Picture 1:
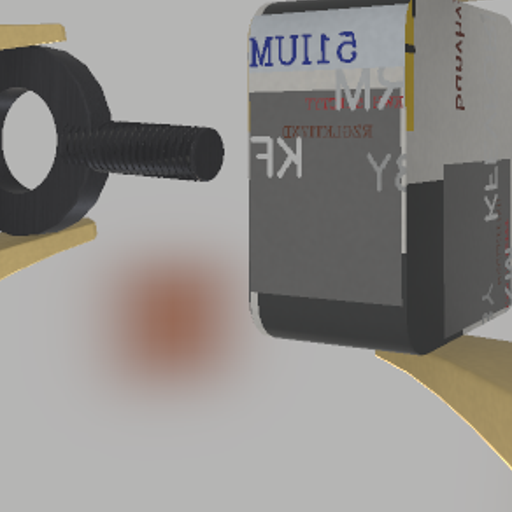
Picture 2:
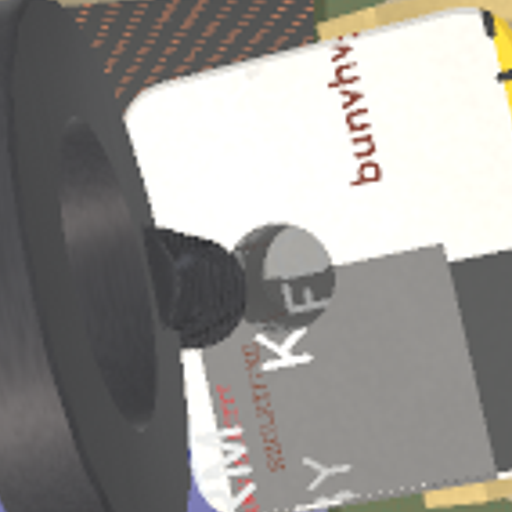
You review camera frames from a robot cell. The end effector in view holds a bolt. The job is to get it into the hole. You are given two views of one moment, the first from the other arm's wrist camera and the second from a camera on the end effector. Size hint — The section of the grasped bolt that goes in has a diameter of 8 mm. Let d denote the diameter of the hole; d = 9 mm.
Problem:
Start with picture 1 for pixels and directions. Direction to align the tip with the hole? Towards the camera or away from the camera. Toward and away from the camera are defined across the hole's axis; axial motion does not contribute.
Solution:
towards

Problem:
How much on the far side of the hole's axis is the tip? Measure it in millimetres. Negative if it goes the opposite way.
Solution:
2

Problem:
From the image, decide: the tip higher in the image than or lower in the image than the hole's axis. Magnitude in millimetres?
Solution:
0 mm

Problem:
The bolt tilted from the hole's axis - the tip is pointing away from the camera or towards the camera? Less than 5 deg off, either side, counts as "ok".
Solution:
ok

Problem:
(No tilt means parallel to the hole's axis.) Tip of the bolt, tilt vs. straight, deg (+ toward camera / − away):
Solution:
-2.7°

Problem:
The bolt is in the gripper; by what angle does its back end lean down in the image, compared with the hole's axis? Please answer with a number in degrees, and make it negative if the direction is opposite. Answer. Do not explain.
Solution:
-3.4

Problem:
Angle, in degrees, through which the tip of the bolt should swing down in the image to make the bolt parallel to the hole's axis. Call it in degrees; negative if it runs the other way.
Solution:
-3.4
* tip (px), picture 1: [209, 154]
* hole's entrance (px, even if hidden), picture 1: [348, 159]
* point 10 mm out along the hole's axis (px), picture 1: [282, 158]
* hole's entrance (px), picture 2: [279, 278]
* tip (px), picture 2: [193, 293]
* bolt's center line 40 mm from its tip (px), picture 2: [38, 279]
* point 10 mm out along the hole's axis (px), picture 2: [255, 284]
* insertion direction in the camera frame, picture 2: [0.34, -0.01, 0.94]
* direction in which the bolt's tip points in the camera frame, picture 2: [0.31, 0.06, 0.95]
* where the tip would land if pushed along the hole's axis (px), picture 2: [257, 277]
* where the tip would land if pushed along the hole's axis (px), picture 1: [355, 156]
